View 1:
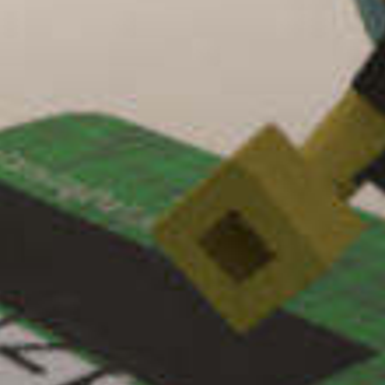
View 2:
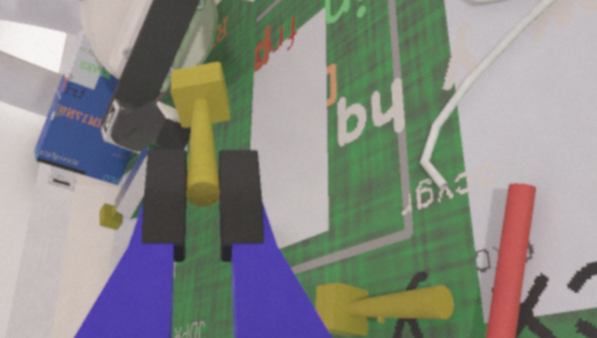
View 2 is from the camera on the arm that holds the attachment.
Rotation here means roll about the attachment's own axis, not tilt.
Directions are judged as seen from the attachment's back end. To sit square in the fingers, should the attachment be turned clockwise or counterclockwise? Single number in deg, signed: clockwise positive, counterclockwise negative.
+12
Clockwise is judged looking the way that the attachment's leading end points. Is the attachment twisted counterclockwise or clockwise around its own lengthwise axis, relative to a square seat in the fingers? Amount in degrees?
Counterclockwise, 12 deg
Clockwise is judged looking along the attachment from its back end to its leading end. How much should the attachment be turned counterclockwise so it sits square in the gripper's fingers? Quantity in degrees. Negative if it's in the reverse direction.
-12
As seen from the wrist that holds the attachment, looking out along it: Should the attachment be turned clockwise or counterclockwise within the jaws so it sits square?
Clockwise
